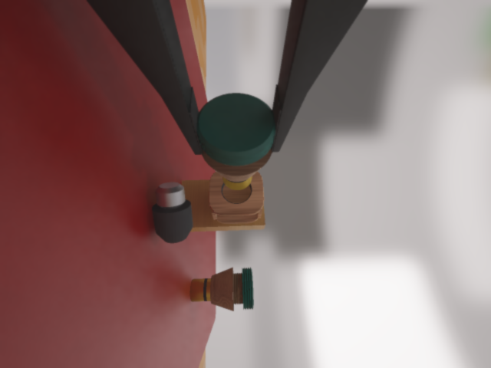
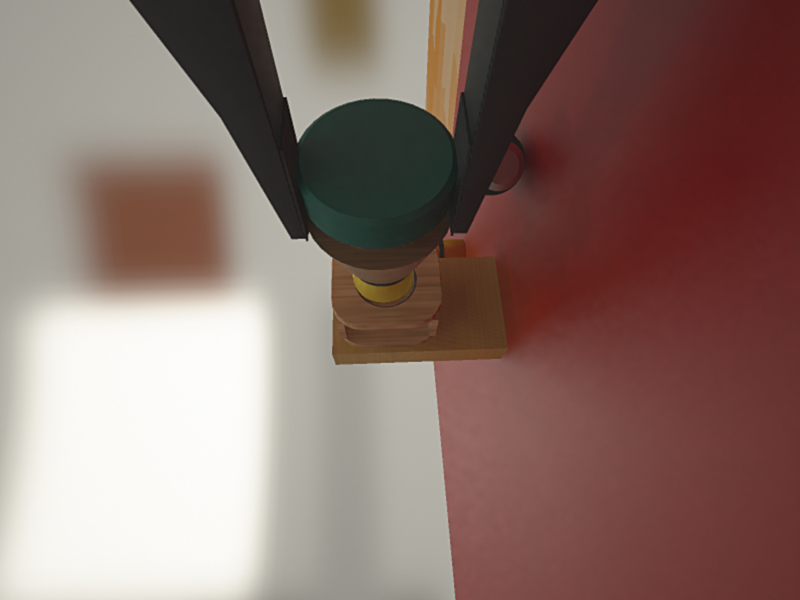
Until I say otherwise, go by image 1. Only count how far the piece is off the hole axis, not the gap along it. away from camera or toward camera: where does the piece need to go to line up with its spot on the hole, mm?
toward camera, 5 mm

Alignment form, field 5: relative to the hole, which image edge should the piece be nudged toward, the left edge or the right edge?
Left edge

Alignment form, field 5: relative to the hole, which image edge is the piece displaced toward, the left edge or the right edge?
Right edge

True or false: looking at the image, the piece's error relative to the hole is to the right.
True
